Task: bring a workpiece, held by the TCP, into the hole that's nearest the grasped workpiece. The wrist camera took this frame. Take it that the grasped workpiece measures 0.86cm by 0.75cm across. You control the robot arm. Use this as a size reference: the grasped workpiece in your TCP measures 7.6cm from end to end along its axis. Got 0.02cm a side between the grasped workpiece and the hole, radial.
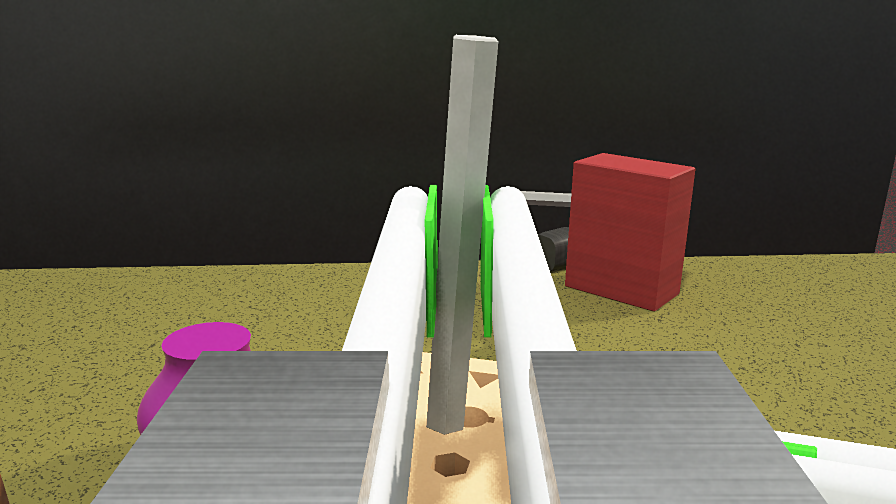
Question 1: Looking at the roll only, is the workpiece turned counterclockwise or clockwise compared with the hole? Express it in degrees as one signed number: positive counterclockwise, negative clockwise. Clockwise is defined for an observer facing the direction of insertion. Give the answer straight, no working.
13
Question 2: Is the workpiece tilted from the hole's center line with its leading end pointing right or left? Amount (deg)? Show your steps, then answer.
Leading end at (444, 423)
50 mm back along its center line: (464, 184)
If it were straight, that would be at (448, 183)
The difference has a component of 15.4 px right
At about 5.55 px/mm, that's 15.4 / 5.55 = 2.8 mm
Its rear end leans asin(2.8 / 50) = 3° that way, so its leading end points left
Answer: left, 3°
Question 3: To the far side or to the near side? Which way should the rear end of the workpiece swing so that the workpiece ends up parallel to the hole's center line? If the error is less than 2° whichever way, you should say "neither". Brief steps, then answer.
If it were straight, the workpiece would be seen about 58° from end-on
It's seen about 57° from end-on
Its rear end leans 58 - 57 = 1° to the near side, so its leading end points to the far side
Answer: neither
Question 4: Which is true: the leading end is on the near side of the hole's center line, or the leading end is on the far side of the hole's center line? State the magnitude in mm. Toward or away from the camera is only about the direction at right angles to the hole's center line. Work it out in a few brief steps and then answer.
Leading end at (444, 423), hole at (450, 464)
Gap along the axis ≈ 14.1 mm
Pushed straight in, it lands at (444, 482)
Its miss has a component of 17.9 px to the near side
Scale that way ≈ 2.88 px/mm
Offset = 17.9 / 2.88 = 6.2 mm
Answer: near side, 6.2 mm
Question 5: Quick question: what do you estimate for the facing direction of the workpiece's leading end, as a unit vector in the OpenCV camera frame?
[-0.08, 0.94, 0.33]
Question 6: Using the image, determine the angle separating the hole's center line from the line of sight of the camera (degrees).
55°
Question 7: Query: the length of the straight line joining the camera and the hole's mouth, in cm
16.5 cm
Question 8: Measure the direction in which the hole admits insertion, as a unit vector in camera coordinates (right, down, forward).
[-0.02, 0.95, 0.33]
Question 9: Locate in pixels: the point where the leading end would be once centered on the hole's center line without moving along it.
(451, 407)
